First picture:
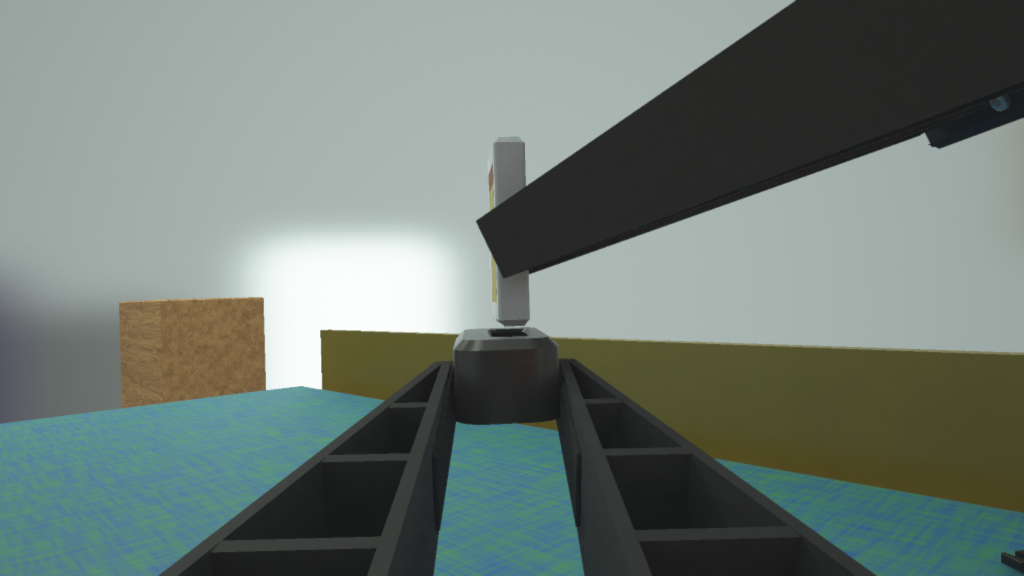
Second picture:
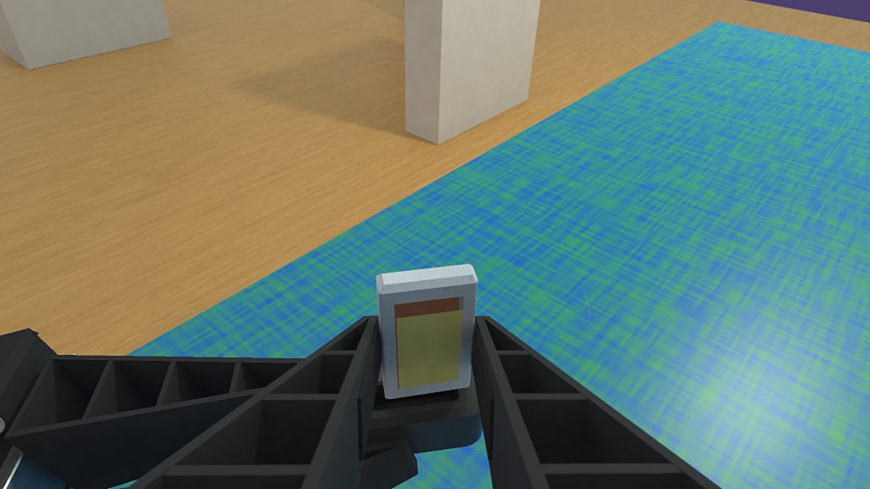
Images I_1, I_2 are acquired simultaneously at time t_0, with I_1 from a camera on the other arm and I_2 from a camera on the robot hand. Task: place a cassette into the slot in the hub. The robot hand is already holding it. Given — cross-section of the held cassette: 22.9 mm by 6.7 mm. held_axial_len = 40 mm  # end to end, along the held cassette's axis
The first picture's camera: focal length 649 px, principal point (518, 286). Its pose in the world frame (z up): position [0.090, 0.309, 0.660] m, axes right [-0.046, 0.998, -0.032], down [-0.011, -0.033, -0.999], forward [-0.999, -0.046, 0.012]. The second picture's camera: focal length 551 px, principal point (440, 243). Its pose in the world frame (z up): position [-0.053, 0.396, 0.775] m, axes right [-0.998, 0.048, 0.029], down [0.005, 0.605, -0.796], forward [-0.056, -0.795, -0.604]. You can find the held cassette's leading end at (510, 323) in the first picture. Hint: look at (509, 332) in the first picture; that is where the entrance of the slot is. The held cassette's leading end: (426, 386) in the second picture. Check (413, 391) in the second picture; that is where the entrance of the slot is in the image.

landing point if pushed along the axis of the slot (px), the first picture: (510, 331)
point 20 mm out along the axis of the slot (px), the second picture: (412, 341)

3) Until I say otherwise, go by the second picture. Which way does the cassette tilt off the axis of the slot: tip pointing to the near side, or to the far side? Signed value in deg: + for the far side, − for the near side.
0

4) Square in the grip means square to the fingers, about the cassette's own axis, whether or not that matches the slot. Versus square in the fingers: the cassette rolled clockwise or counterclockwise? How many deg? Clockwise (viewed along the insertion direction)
10° counterclockwise
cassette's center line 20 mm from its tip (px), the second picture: (426, 335)
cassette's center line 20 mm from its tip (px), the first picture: (507, 235)
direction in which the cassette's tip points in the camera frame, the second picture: [-0.02, 0.79, 0.61]

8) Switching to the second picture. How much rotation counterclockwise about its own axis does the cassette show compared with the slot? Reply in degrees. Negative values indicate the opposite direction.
2

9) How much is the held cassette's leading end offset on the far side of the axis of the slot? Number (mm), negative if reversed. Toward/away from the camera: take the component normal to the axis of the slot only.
0.2
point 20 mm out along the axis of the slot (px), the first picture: (507, 242)
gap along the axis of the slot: 1.7 mm
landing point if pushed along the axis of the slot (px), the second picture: (426, 390)
